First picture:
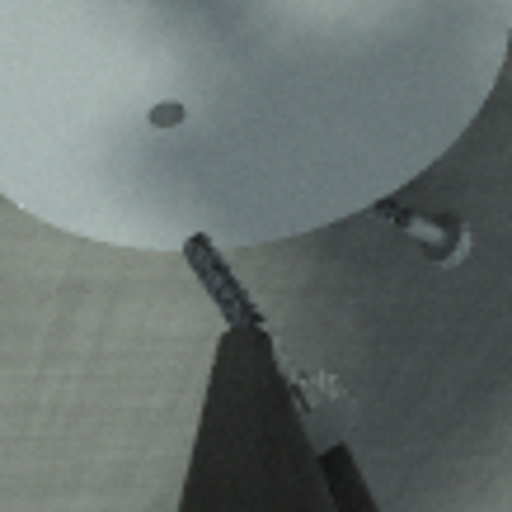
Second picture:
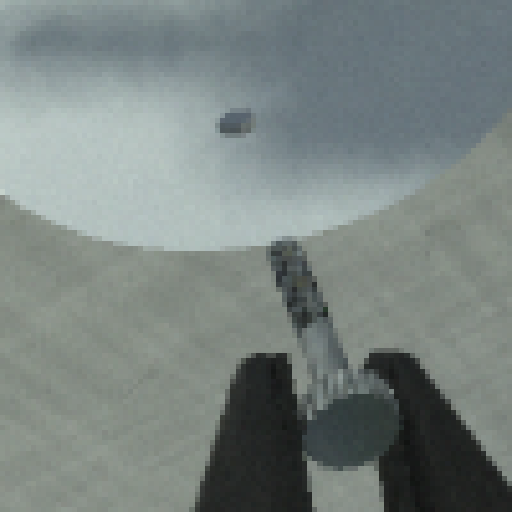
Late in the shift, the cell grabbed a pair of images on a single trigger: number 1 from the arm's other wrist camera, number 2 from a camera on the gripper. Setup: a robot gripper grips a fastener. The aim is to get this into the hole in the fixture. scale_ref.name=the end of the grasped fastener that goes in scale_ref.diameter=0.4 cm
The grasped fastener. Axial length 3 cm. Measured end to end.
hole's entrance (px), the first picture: [166, 114]
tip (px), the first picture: [196, 245]
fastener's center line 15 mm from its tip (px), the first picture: [254, 332]
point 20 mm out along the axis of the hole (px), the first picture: [191, 244]
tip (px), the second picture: [284, 251]
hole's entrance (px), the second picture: [237, 123]
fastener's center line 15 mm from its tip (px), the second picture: [316, 334]
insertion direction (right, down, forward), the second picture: [-0.02, -0.81, 0.59]
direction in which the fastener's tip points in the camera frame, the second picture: [0.00, -0.56, 0.83]
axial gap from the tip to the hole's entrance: 18.7 mm
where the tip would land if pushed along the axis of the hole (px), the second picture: [254, 124]
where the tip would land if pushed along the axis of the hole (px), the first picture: [173, 124]
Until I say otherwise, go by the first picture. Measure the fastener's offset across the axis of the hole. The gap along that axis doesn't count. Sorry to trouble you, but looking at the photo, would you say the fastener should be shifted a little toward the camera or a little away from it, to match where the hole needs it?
toward
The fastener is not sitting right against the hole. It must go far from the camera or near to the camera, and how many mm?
Near to the camera, by 2.1 mm.
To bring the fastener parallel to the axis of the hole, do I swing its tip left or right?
right
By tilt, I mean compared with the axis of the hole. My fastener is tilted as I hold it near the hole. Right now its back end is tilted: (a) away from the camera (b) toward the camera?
b
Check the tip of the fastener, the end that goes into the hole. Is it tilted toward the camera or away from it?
Away from it
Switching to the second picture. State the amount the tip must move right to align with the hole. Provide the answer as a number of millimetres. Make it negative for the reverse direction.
-2.0
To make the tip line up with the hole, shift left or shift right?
left
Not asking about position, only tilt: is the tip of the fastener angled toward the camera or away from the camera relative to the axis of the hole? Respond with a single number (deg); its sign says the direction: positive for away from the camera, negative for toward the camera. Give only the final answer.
19.4
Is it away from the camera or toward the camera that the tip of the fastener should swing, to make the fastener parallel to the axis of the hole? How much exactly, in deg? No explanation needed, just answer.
19.4° toward
